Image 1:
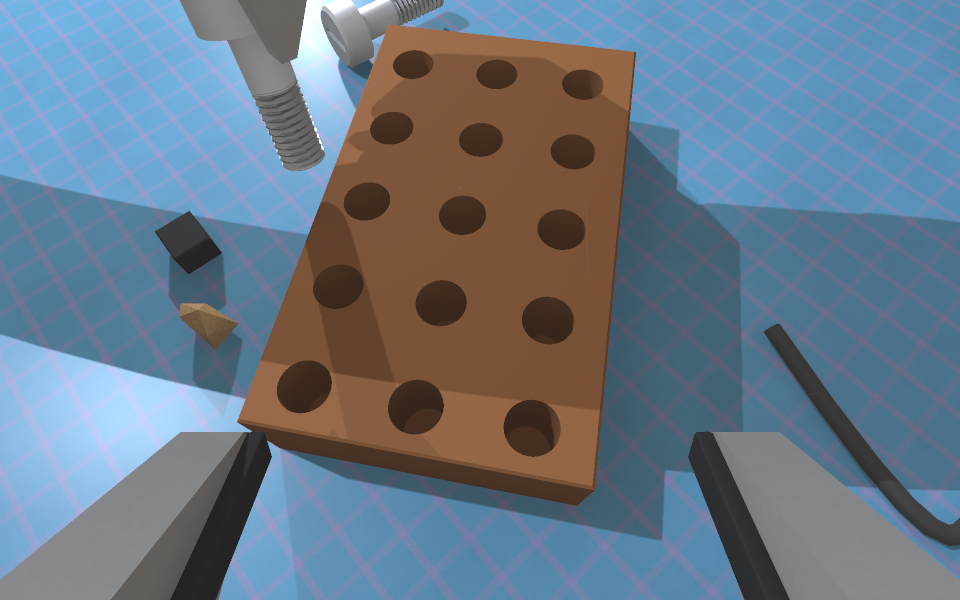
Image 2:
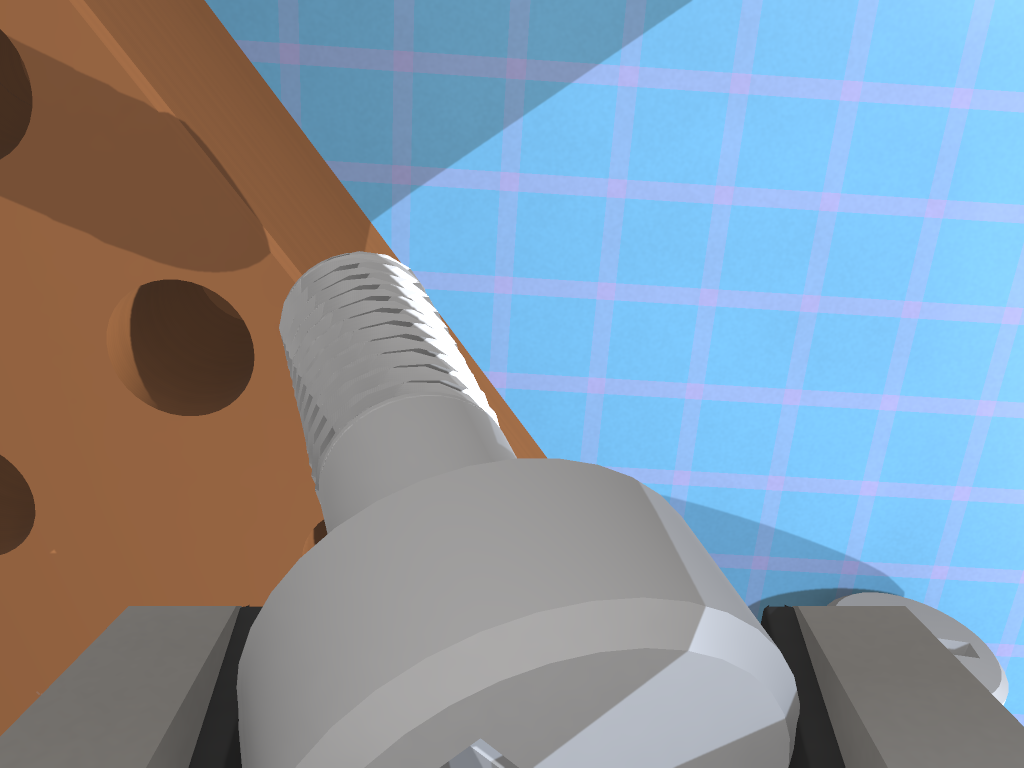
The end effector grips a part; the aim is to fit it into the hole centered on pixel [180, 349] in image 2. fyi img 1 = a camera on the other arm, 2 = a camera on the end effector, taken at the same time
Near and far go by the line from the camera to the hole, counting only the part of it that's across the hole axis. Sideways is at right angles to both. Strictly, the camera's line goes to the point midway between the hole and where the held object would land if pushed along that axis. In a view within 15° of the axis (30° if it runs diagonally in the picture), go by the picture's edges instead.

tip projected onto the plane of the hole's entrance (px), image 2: (370, 288)
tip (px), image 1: (304, 160)
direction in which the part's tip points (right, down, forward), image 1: [0.14, 0.70, 0.70]
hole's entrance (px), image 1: (366, 201)
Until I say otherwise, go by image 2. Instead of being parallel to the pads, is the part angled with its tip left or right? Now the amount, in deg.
left, 18°
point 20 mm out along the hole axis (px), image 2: (114, 423)
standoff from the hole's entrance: 11 mm
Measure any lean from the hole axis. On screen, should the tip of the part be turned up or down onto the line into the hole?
down
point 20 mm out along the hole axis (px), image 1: (355, 165)
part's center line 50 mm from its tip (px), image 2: (494, 679)
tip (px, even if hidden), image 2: (355, 319)
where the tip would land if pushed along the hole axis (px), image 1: (313, 178)
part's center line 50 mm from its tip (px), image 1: (244, 14)
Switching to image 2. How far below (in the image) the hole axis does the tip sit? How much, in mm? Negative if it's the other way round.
-8
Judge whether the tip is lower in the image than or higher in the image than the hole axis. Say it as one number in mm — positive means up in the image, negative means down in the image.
8
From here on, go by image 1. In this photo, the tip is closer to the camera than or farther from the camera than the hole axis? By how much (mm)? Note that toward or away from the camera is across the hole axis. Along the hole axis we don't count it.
farther, 18 mm
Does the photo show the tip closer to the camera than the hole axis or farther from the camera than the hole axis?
farther
